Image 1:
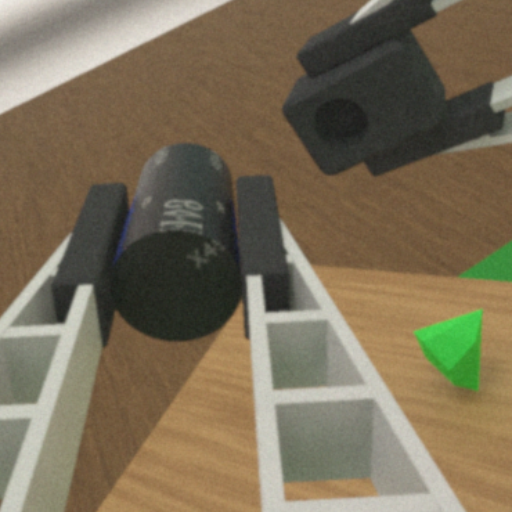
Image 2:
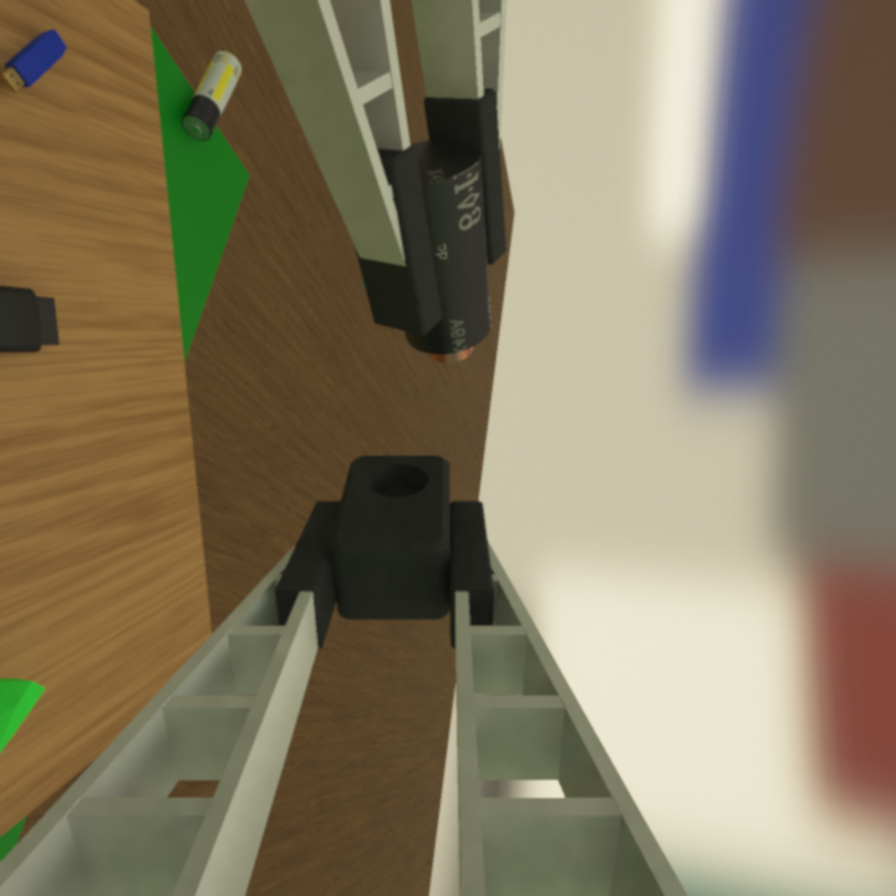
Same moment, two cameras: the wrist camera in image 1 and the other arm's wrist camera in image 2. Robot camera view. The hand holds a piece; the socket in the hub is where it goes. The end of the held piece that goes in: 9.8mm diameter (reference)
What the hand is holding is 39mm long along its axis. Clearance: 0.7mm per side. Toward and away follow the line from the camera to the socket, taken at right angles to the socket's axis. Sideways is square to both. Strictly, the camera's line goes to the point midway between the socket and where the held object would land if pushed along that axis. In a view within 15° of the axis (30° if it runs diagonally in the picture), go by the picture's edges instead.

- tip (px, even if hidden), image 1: [187, 173]
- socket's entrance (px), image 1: [340, 123]
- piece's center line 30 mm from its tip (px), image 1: [179, 255]
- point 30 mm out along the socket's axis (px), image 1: [318, 193]
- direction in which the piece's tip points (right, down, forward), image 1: [-0.02, -0.36, 0.93]
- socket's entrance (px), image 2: [398, 479]
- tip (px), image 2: [451, 349]
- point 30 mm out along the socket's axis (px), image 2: [391, 323]
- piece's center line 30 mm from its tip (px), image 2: [430, 212]
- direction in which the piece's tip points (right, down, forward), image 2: [0.13, 0.70, 0.70]
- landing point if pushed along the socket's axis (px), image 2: [450, 412]
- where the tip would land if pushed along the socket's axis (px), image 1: [209, 142]

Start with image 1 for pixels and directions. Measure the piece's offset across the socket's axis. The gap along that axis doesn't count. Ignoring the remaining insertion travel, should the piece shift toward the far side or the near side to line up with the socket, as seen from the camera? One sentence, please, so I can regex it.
It should shift toward the near side.

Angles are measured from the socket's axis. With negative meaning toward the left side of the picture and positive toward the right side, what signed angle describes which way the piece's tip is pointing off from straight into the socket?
-14°

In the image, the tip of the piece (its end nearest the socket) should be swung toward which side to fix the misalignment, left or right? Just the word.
right

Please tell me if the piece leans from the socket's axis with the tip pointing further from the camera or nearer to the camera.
further

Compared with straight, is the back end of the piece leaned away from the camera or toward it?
Toward the camera
